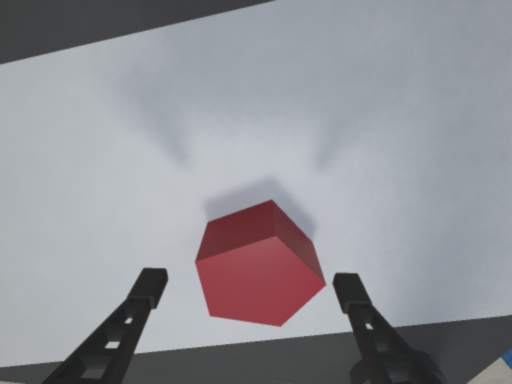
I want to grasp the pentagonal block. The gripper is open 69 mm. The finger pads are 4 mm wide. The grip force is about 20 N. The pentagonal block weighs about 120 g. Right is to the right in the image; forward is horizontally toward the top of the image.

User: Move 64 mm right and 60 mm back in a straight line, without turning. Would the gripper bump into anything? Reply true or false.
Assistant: false
